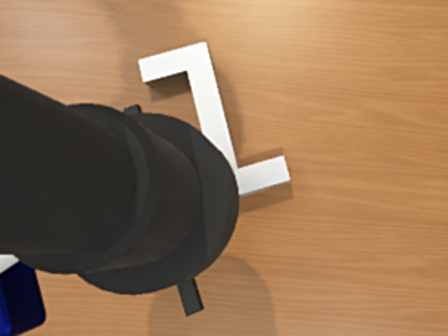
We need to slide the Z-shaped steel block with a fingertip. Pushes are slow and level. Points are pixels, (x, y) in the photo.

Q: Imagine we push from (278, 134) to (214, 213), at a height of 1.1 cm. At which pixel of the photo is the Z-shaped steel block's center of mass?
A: (214, 120)

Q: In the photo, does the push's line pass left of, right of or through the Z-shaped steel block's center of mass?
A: Right of it

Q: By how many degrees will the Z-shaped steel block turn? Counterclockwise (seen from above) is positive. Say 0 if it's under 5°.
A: -34
